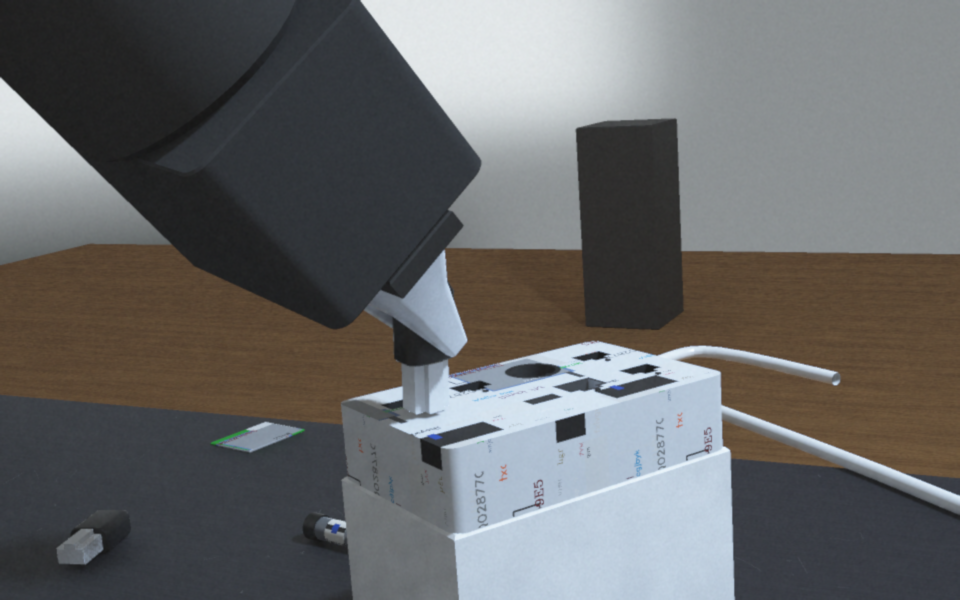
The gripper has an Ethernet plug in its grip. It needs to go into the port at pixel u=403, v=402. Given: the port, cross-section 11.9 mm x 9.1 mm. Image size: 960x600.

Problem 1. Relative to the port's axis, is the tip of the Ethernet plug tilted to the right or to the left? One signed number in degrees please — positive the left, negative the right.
3
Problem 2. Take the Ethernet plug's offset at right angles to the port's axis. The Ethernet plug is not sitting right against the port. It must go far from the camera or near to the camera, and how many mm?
Far from the camera, by 12.5 mm.
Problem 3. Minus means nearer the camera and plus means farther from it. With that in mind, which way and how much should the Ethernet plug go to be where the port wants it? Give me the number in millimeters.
+12.5 mm
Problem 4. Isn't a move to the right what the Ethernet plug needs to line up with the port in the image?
No
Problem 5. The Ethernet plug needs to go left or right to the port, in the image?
Left
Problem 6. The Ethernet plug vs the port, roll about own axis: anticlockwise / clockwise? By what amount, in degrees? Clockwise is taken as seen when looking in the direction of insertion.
Anticlockwise, 2 degrees
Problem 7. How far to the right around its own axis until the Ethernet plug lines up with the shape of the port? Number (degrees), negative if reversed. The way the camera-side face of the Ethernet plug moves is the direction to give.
-2
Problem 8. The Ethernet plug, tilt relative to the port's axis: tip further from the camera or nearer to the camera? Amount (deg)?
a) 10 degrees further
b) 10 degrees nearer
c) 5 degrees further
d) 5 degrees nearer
c
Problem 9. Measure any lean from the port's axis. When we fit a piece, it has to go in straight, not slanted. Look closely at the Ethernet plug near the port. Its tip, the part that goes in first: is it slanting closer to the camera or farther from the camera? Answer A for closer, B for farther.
B
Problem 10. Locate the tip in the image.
[426, 407]
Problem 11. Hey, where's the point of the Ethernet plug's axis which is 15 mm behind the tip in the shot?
[424, 357]
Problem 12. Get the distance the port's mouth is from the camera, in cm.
36.9 cm
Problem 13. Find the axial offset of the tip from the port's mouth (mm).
1.8 mm
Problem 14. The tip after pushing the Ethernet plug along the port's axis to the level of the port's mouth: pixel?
[426, 413]
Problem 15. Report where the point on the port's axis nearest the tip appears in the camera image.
[402, 397]
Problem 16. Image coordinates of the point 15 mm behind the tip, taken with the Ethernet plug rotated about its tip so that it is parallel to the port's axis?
[422, 356]
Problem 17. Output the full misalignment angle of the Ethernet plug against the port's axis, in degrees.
5 degrees
